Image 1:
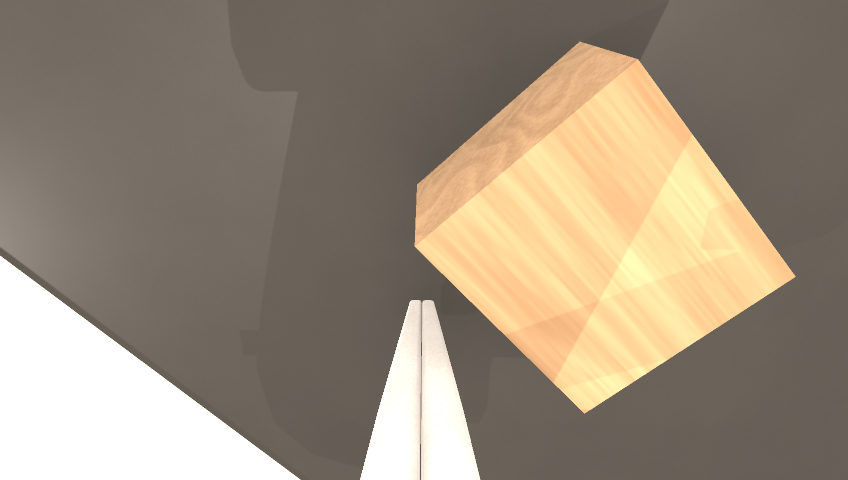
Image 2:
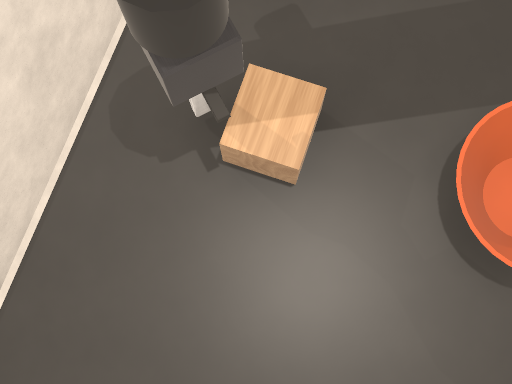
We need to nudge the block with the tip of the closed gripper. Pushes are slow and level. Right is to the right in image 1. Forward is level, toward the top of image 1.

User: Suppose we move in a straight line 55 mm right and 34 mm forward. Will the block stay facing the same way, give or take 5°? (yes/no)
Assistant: no
